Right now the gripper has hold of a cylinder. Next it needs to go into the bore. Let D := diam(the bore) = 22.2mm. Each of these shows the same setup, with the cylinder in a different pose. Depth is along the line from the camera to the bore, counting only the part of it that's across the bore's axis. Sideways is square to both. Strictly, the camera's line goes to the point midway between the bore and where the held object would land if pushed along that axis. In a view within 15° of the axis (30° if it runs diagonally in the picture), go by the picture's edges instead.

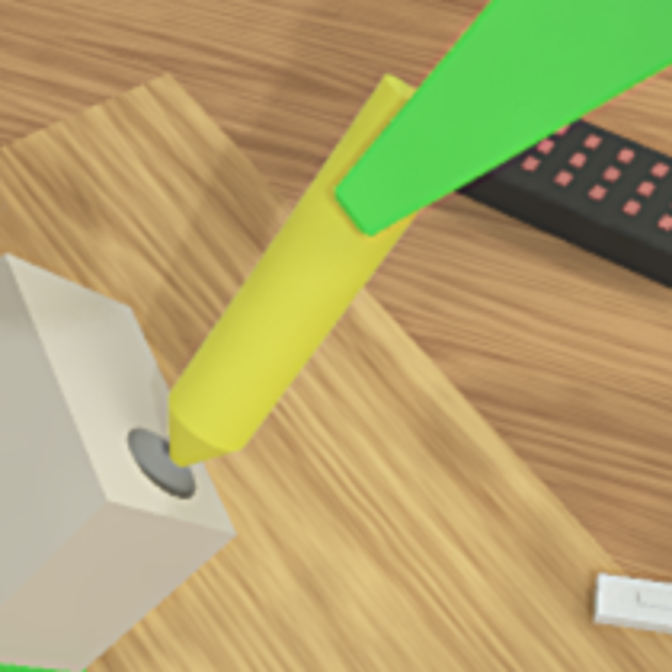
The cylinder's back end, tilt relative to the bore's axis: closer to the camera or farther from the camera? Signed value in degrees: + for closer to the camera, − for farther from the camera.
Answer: 1

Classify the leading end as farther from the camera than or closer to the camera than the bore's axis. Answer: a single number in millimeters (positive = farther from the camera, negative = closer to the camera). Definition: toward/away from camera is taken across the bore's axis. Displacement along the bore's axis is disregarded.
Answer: 0.2

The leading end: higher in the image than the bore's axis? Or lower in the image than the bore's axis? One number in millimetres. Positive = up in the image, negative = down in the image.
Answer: -2.2
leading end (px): [178, 460]
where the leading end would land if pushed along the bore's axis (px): [168, 469]
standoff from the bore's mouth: 3.6 mm

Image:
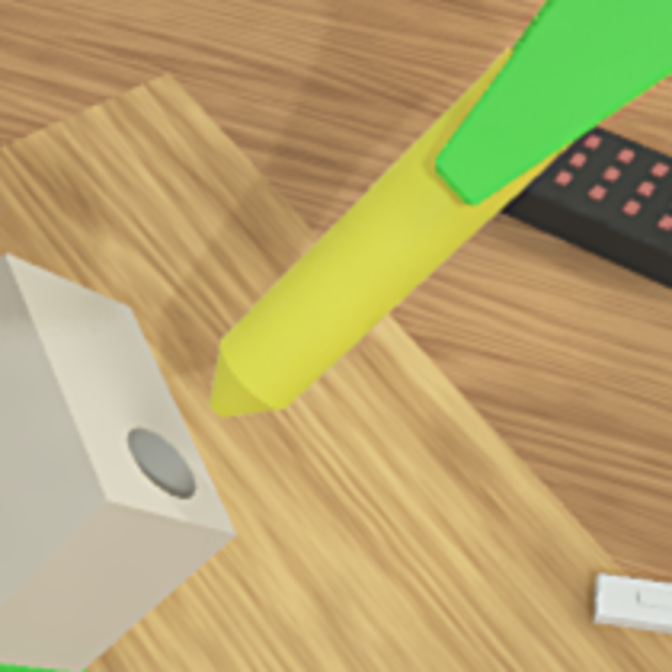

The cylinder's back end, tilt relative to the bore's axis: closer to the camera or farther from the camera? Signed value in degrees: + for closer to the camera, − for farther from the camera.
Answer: 0

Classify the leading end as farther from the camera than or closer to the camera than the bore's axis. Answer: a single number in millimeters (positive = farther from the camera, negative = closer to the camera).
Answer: 0.0

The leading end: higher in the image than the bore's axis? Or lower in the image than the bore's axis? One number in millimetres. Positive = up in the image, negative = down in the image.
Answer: 0.0
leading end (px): [217, 409]
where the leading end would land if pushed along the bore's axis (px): [162, 463]
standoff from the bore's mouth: 20.3 mm

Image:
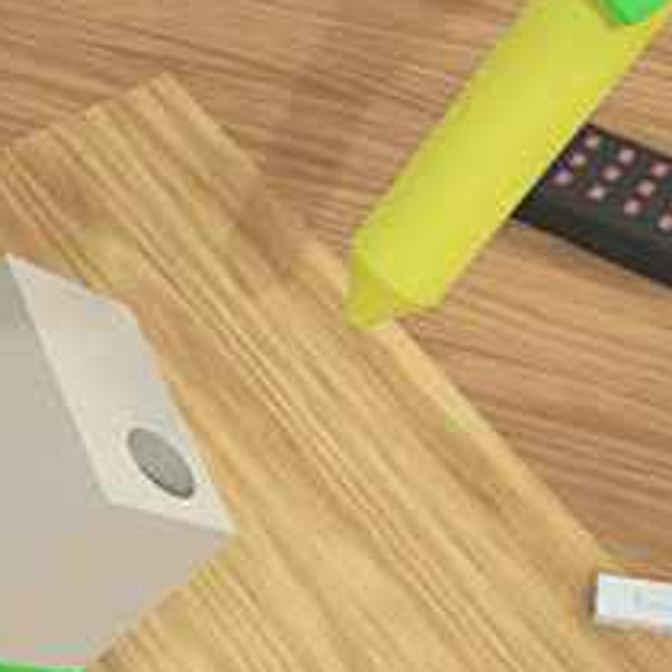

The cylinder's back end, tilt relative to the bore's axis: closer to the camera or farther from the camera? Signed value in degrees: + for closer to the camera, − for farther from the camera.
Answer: 2

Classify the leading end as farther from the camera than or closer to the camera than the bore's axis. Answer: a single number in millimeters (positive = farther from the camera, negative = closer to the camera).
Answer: -8.0

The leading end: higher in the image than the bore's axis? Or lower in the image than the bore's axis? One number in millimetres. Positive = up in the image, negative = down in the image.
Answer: -7.0
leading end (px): [355, 320]
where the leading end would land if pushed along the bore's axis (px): [171, 494]
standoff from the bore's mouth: 60.7 mm

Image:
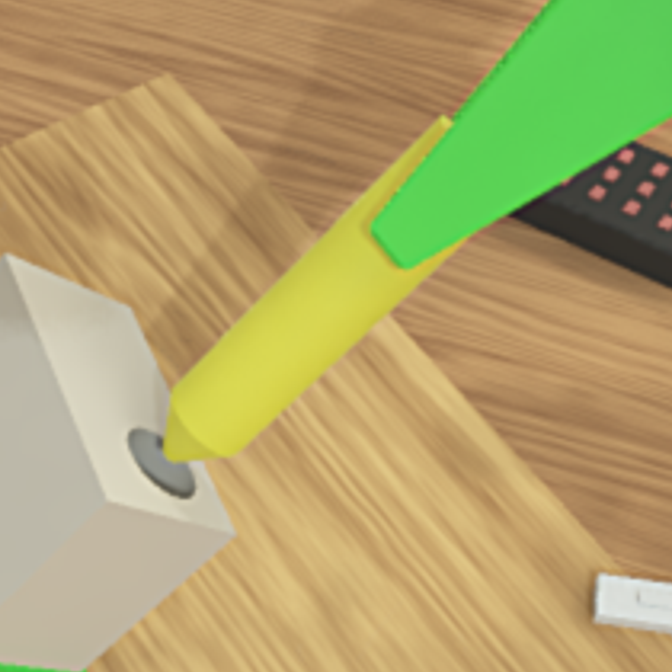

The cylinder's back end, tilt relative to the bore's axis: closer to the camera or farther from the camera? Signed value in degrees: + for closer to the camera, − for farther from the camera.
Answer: 0

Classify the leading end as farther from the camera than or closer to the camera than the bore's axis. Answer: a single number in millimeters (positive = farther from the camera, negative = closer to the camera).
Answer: 0.1

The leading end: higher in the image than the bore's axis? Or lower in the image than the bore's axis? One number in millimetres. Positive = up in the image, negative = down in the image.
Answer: 0.1
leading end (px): [170, 455]
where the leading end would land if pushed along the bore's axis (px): [162, 462]
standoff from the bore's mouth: 3.0 mm

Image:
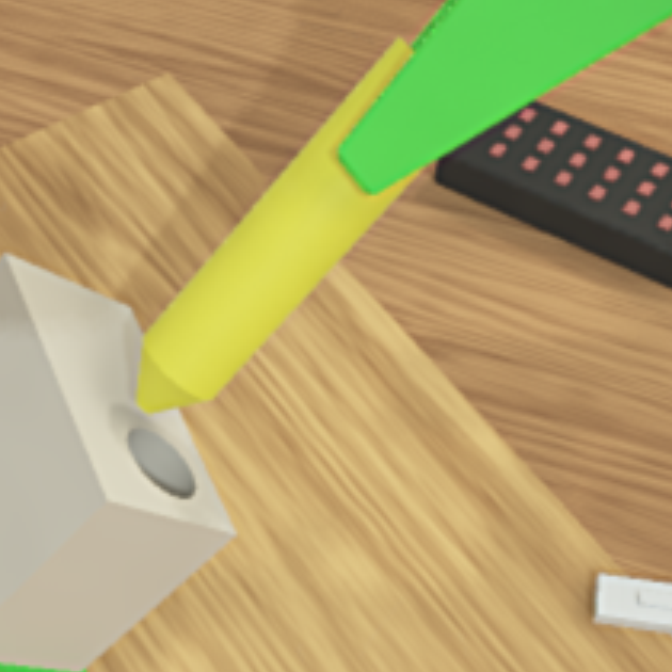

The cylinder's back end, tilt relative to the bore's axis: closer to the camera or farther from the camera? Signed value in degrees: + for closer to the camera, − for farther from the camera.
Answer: -6

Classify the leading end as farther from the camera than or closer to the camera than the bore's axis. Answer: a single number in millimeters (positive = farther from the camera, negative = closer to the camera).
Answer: -0.2

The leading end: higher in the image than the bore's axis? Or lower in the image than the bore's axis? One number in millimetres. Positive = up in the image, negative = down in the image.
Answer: 12.7
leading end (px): [143, 406]
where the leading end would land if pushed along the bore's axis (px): [125, 425]
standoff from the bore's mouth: 7.0 mm

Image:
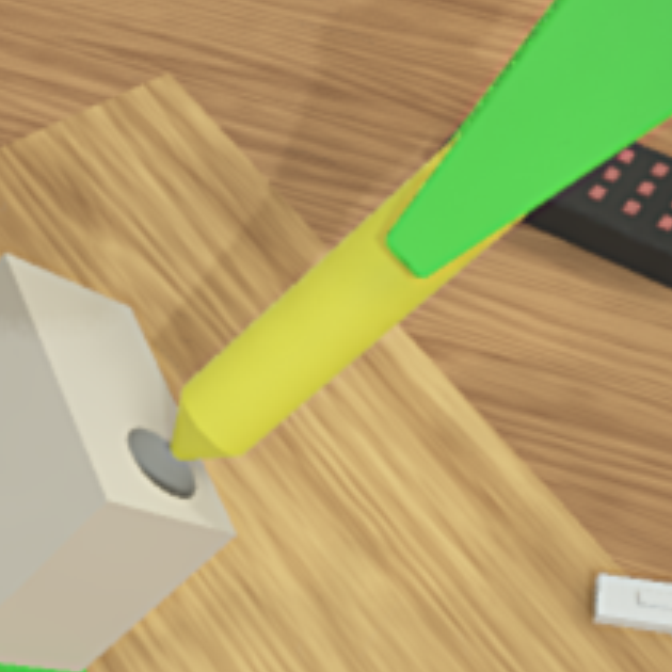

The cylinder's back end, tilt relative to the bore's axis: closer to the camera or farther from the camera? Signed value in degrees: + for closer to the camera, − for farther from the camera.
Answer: -2

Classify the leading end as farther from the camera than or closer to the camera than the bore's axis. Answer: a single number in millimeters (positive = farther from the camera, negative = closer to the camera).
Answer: 5.0
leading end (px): [177, 452]
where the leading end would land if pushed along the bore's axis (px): [170, 459]
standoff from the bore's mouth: 2.4 mm

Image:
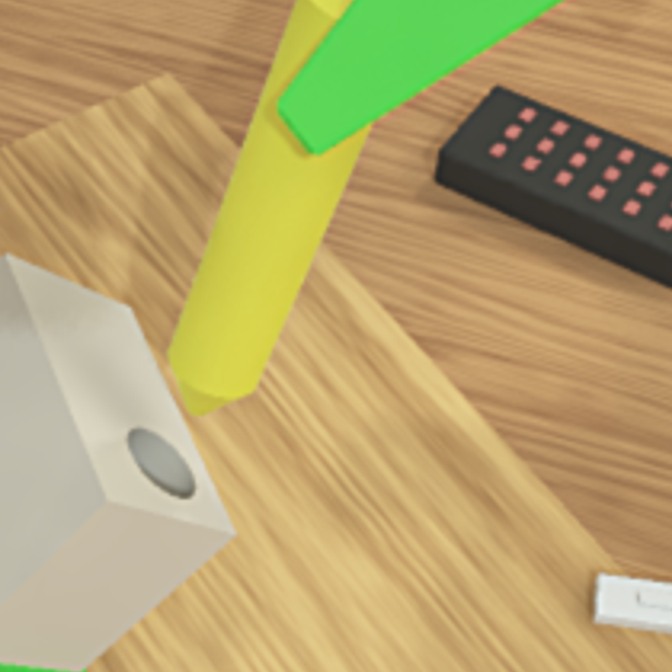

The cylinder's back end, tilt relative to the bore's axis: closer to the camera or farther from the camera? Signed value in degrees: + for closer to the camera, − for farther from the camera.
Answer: 16

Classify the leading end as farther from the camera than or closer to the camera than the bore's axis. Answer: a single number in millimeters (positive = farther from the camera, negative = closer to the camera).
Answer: -0.3

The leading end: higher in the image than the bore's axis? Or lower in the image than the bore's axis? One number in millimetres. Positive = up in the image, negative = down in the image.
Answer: 3.6
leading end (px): [196, 409]
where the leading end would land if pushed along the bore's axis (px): [151, 452]
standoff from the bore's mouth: 16.4 mm
